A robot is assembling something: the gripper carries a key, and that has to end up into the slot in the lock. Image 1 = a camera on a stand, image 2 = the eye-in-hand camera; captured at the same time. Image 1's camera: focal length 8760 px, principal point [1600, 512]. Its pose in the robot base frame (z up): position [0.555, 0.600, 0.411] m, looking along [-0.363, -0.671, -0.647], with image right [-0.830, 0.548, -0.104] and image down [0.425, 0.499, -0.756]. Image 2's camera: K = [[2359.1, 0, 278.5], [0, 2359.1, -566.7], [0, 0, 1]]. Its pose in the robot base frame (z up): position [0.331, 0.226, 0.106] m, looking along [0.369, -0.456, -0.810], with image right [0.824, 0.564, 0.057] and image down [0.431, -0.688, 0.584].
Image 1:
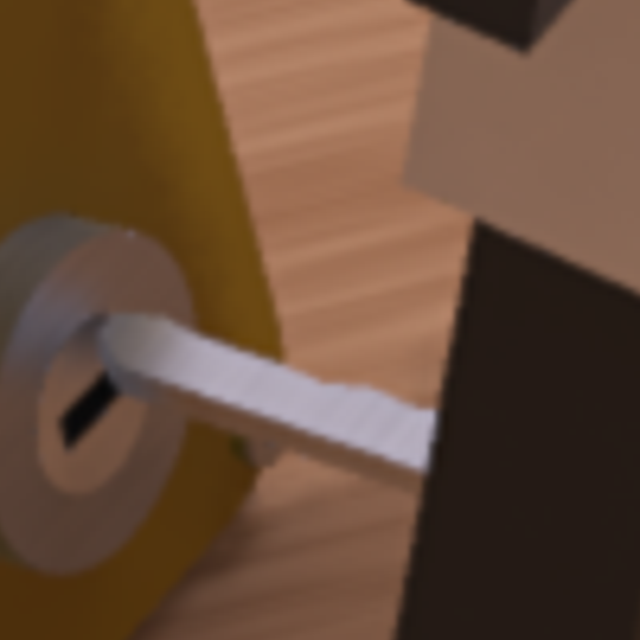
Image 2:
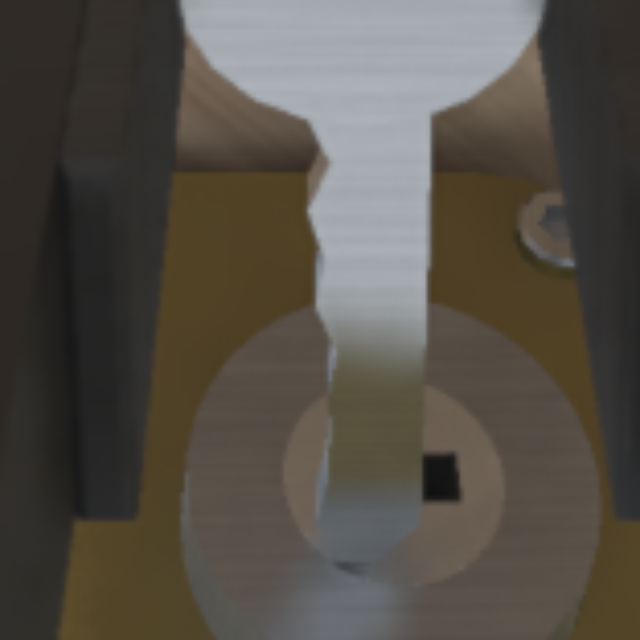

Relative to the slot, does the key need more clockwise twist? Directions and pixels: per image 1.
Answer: No.
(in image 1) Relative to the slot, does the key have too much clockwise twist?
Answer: Yes.
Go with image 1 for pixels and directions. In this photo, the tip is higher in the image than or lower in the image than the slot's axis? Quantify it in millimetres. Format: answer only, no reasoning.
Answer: Higher, 5 mm
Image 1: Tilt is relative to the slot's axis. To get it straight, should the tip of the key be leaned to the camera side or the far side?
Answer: Lean it 11° to the far side.
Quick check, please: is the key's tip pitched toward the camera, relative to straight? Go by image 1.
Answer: Yes
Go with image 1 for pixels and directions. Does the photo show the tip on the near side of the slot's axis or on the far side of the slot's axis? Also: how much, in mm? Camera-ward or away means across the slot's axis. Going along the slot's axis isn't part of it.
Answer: Near side, 1 mm
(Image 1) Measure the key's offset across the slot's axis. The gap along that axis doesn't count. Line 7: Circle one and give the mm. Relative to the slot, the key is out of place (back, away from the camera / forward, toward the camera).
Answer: Forward, toward the camera, 1 mm
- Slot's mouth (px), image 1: [93, 402]
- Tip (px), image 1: [107, 336]
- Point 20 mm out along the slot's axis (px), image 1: [328, 464]
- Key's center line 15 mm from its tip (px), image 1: [296, 401]
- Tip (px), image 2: [356, 542]
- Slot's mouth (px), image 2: [393, 478]
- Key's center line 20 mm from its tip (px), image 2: [358, 283]
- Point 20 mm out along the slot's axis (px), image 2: [432, 275]
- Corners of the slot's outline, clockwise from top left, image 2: [326, 453], [456, 452], [462, 503], [330, 504]
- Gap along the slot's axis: 0 mm
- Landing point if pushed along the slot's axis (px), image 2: [355, 546]
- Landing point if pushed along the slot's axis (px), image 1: [101, 334]
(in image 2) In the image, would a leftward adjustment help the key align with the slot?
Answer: No
